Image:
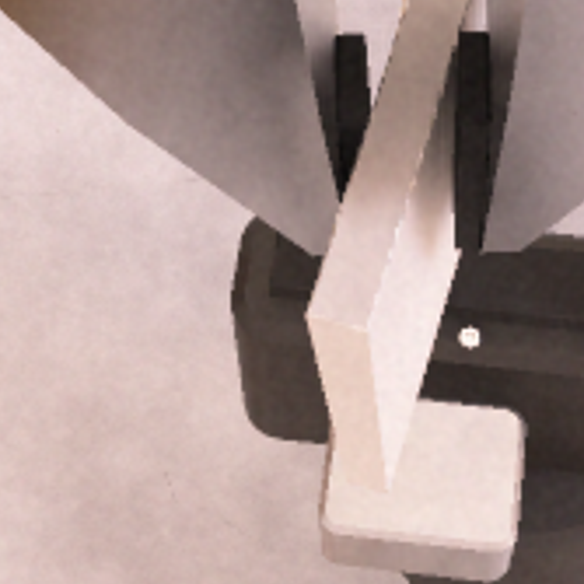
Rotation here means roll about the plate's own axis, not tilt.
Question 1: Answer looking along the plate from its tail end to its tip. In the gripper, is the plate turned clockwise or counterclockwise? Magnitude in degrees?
clockwise, 17°
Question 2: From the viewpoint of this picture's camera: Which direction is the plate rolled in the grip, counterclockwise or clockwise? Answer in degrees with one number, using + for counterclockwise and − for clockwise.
-17
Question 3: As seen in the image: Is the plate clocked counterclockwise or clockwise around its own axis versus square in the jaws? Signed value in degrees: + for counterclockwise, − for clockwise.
-17
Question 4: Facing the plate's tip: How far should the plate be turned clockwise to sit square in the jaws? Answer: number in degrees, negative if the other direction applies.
+17
